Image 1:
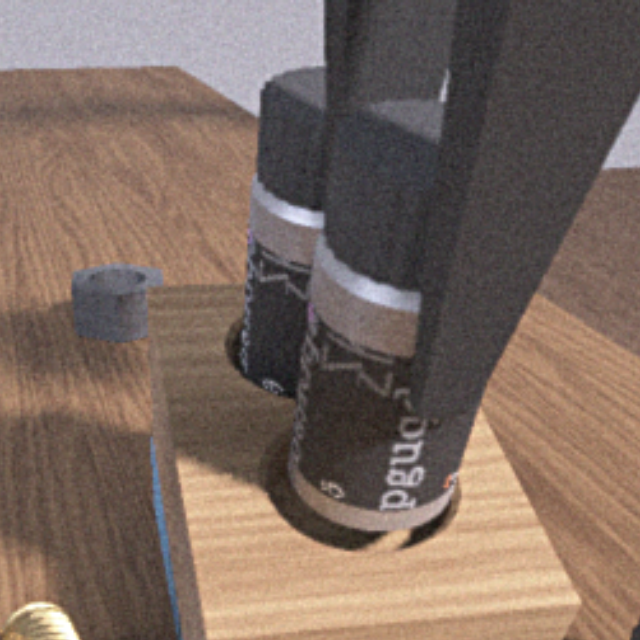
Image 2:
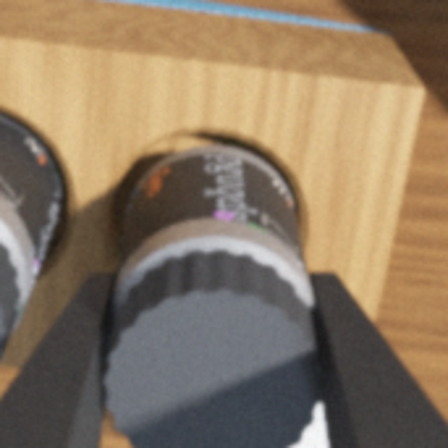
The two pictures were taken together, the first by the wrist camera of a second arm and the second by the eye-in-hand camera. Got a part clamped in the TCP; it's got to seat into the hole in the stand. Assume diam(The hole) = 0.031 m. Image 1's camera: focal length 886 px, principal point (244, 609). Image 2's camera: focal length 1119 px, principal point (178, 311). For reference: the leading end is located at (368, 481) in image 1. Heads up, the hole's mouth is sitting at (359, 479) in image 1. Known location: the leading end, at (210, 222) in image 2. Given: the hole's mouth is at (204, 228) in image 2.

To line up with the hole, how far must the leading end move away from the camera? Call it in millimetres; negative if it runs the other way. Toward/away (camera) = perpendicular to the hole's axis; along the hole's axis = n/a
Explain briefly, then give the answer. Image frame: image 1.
Image 1: leading end at (368, 481), hole at (359, 479)
Image 2: leading end at (210, 222), hole at (204, 228)
Let g be the gap along the axis, d the offset away from image 1's camera, and s the offset to the right in image 1
s ≈ 1.5 mm
In image 1 it looks -0.1 mm out along the axis: 0.75 g + 0.66 d = -0.1
In image 2 it looks 1.0 mm across the axis (right is positive): -0.88 d + 0.48 s = 1.0
Solving: g = 0.1 mm, d = -0.3 mm
Answer: 0.3

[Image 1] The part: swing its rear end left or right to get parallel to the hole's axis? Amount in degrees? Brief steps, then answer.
Leading end at (368, 481)
30 mm back along its center line: (403, 320)
If it were straight, that would be at (402, 319)
The difference has a component of 1.3 px right
At about 7.3 px/mm, that's 1.3 / 7.3 = 0.2 mm
Its rear end leans asin(0.2 / 30) = 0° that way
Answer: 0°

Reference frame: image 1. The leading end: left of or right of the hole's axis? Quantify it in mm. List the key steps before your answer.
Leading end at (368, 481), hole at (359, 479)
Gap along the axis ≈ 0.2 mm
Pushed straight in, it lands at (368, 482)
Its miss has a component of 9.1 px right
Scale that way ≈ 6.11 px/mm
Offset = 9.1 / 6.11 = 1.5 mm
Answer: 1.5 mm right
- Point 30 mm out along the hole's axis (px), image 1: (391, 318)
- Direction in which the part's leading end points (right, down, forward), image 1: [-0.05, 0.63, 0.78]
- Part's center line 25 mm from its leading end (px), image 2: (211, 287)
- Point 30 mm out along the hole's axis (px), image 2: (203, 310)
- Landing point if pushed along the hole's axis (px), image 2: (210, 222)
